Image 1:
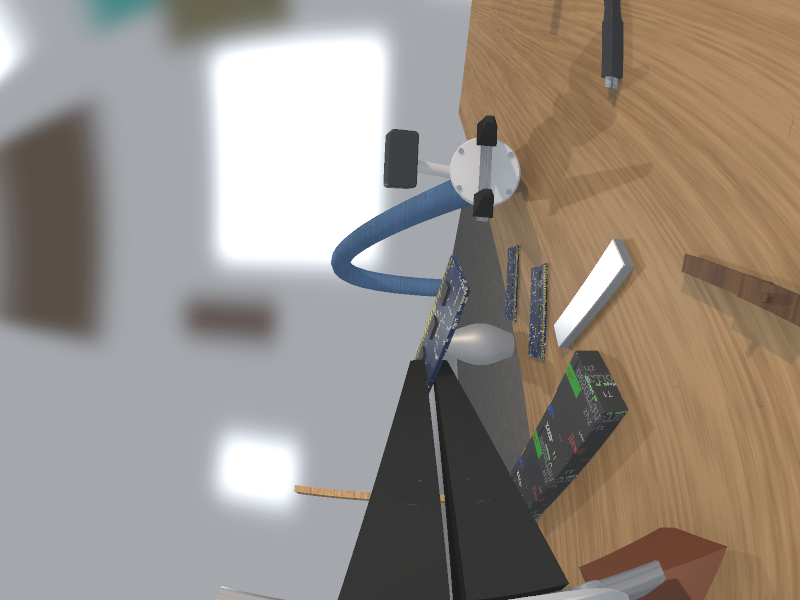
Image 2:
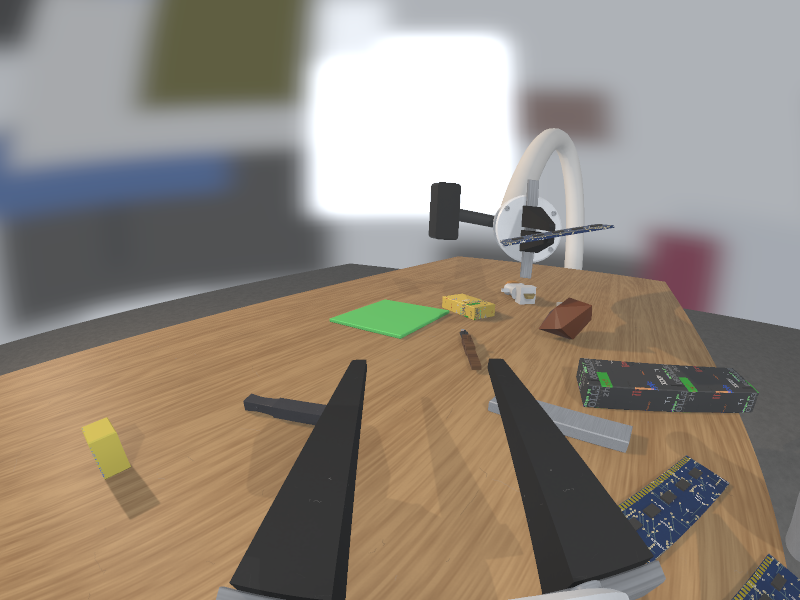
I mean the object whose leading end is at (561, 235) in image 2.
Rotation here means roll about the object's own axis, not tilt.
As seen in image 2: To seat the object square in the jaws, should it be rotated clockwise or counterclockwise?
clockwise
